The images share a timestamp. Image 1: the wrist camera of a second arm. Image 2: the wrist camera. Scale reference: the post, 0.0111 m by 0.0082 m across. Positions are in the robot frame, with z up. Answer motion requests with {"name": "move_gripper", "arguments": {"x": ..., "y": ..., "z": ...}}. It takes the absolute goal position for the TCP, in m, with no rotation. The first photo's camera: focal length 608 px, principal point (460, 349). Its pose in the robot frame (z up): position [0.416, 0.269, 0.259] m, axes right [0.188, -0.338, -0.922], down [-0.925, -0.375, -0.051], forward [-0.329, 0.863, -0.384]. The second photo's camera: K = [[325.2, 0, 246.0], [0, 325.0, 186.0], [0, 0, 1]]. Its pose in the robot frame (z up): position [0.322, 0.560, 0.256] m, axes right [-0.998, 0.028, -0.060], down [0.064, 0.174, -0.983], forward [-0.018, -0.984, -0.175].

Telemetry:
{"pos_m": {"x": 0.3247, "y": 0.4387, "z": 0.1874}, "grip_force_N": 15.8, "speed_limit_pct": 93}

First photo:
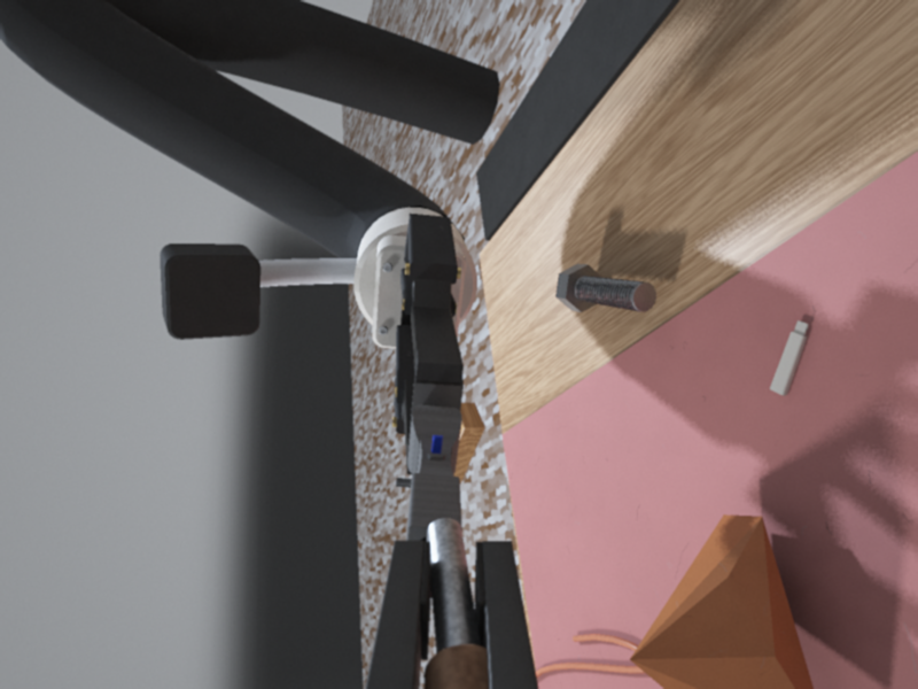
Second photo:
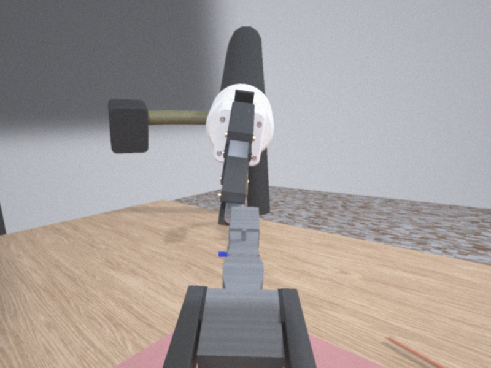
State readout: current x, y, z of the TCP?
{"x": 0.3247, "y": 0.4387, "z": 0.1874}
